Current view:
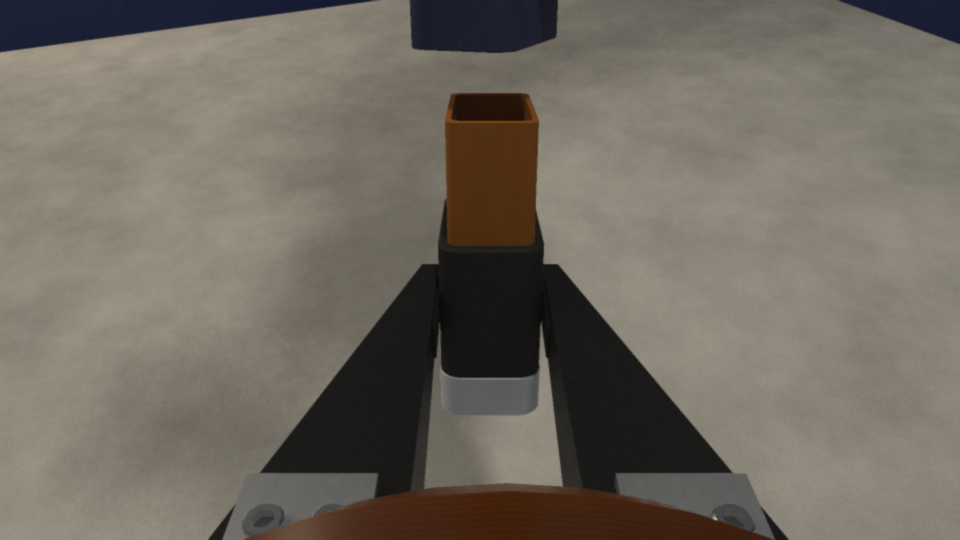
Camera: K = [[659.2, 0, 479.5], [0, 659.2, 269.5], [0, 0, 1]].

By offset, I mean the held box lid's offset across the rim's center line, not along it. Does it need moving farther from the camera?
No.

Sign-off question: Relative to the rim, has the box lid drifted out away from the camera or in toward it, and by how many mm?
Out away from the camera, 8.1 mm

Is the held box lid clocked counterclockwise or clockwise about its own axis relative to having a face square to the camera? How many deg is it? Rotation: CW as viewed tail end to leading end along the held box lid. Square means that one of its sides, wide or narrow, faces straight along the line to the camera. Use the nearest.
Clockwise, 19.7°

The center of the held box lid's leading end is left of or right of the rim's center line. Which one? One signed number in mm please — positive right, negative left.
-0.4

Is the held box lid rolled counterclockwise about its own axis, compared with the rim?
No

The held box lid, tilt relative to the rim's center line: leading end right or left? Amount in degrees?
Right, 0.1°

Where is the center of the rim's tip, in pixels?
(490, 106)

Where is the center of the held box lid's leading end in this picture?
(489, 42)

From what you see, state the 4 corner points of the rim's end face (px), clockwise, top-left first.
(451, 93), (528, 93), (540, 123), (444, 123)

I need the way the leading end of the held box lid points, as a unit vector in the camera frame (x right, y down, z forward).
[0.00, 0.91, 0.41]

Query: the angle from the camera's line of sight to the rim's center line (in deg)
79.5°

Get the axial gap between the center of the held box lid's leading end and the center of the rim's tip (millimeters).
11.5 mm

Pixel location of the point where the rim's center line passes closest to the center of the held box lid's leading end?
(491, 46)

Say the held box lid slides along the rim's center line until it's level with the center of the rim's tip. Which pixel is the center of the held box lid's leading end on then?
(488, 99)

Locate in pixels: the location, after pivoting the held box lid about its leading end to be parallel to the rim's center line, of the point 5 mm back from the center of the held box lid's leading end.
(489, 16)
